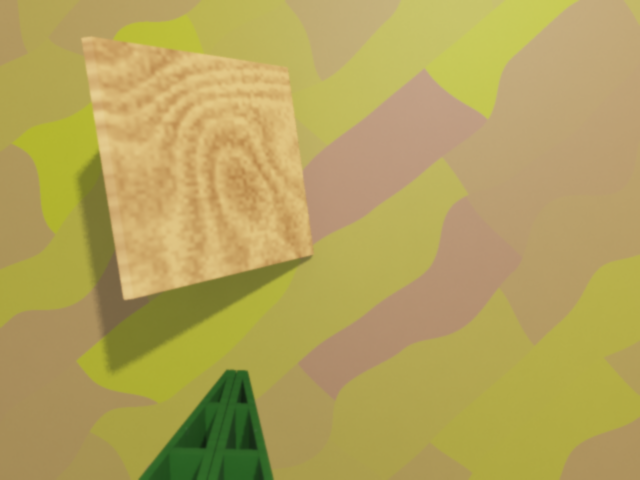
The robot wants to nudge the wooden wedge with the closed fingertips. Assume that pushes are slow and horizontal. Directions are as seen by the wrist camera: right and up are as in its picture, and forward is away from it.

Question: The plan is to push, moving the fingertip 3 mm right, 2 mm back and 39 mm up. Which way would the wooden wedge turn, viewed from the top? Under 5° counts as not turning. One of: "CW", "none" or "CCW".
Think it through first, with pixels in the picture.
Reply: The push goes from (237, 396) to (249, 250).
In the picture, it goes mostly up.
The center of mass is at (202, 171).
The push's line passes right of the center of mass.
Pushing up, right of the center of mass, turns it counterclockwise.
Answer: CCW

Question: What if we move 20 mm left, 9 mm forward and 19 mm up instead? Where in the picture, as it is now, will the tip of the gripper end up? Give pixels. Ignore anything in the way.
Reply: (170, 318)
